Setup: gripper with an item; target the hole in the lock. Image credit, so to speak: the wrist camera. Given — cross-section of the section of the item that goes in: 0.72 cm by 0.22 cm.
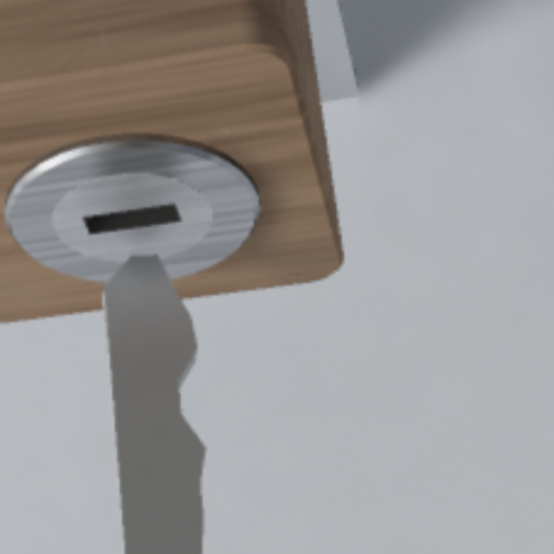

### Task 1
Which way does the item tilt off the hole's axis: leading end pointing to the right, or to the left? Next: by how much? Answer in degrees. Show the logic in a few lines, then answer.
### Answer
Leading end at x=144, y=261
20 mm back along its center line: x=165, y=487
If it were straight, that would be at x=159, y=488
The difference has a component of 6.6 px to the right
At about 13.23 px/mm, that's 6.6 / 13.23 = 0.5 mm
Its back end leans asin(0.5 / 20) = 1° that way, so its leading end points to the left
Final answer: 1° left
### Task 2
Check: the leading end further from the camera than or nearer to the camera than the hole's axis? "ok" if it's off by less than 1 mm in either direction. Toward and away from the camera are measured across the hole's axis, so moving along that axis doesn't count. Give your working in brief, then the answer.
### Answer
Leading end at x=144, y=261, hole at x=131, y=218
Gap along the axis ≈ 1.6 mm
Pushed straight in, it lands at x=142, y=245
Its miss has a component of 26.6 px further from the camera
Scale that way ≈ 6.63 px/mm
Offset = 26.6 / 6.63 = 4.0 mm
Final answer: Further
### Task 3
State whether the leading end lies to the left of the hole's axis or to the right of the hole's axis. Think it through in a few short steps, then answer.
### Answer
Leading end at x=144, y=261, hole at x=131, y=218
Gap along the axis ≈ 1.6 mm
Pushed straight in, it lands at x=142, y=245
Its miss has a component of 9.3 px to the right
Scale that way ≈ 12.1 px/mm
Offset = 9.3 / 12.1 = 0.8 mm
Final answer: Right
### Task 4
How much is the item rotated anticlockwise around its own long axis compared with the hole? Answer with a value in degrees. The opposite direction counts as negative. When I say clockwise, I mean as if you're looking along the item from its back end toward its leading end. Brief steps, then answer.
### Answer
Across its leading end, its midline runs from x=131, y=261 to x=157, y=261
Matched to the hole, that would run from x=131, y=263 to x=156, y=259
So it's rolled about 16° clockwise
Final answer: -16
